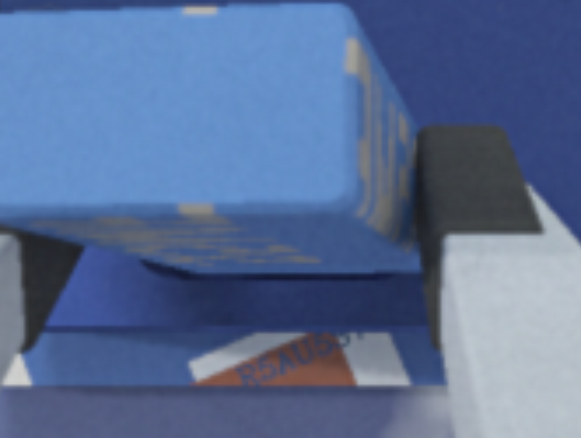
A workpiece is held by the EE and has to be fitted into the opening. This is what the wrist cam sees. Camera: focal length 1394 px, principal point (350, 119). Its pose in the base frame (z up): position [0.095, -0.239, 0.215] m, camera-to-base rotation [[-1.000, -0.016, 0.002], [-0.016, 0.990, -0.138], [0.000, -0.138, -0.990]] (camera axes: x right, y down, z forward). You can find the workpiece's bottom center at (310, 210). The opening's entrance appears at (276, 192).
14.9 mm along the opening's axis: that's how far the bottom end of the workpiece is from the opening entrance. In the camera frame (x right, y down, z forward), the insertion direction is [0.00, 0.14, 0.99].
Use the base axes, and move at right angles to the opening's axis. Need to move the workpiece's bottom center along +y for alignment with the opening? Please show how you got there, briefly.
Move right ≈ -4.7 mm, along [-1.00, -0.02, 0.00]
Move down in the image ≈ -3.2 mm, along [-0.02, 1.00, 0.00]
y: -4.7 × -0.02 + -3.2 × 1.0 = -3.1 mm
Answer: no
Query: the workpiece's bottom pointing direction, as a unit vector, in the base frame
[-0.14, 0.03, -0.99]
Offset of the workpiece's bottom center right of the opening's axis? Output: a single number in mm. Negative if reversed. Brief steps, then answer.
Bottom at (310, 210), opening at (276, 192)
Gap along the axis ≈ 14.9 mm
Pushed straight in, it lands at (314, 219)
Its miss has a component of 38.4 px right
Scale that way ≈ 8.24 px/mm
Offset = 38.4 / 8.24 = 4.7 mm
Answer: 4.7
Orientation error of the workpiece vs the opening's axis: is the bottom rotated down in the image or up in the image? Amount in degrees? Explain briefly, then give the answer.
Bottom at (310, 210)
50 mm back along its center line: (201, 141)
If it were straight, that would be at (292, 161)
The difference has a component of 20.7 px up in the image
At about 13.19 px/mm, that's 20.7 / 13.19 = 1.6 mm
Its upper end leans asin(1.6 / 50) = 2° that way, so its bottom points down in the image
Answer: down, 2°
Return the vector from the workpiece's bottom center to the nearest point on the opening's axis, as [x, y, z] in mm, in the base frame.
[4.7, -3.2, 0.0]
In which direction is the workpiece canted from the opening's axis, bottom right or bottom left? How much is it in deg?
right, 8°
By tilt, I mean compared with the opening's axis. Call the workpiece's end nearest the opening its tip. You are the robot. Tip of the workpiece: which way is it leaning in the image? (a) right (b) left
a
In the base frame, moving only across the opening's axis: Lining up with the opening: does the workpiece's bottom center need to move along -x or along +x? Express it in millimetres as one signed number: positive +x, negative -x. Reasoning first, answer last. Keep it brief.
Move right ≈ -4.7 mm, along [-1.00, -0.02, 0.00]
Move down in the image ≈ -3.2 mm, along [-0.02, 1.00, 0.00]
x: -4.7 × -1.0 + -3.2 × -0.02 = 4.8 mm
Answer: 4.8
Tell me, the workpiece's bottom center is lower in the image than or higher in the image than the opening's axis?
lower
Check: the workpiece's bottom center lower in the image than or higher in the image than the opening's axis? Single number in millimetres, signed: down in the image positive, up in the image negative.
3.2
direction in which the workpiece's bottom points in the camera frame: [0.14, 0.17, 0.98]
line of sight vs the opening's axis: 6°
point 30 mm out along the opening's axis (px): (260, 166)
